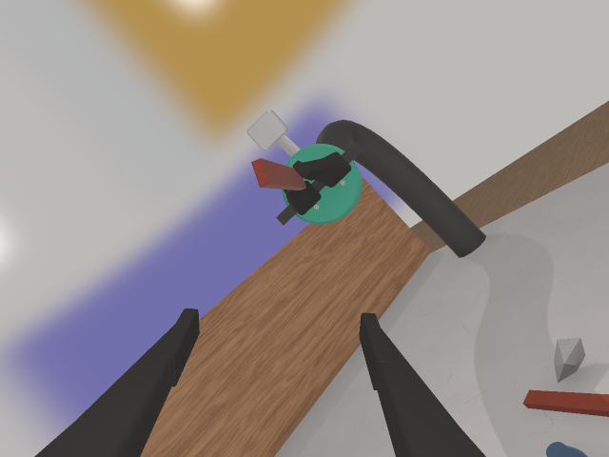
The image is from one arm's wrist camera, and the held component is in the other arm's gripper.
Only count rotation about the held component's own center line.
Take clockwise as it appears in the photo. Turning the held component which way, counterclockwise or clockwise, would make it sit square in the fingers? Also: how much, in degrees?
counterclockwise, 23°
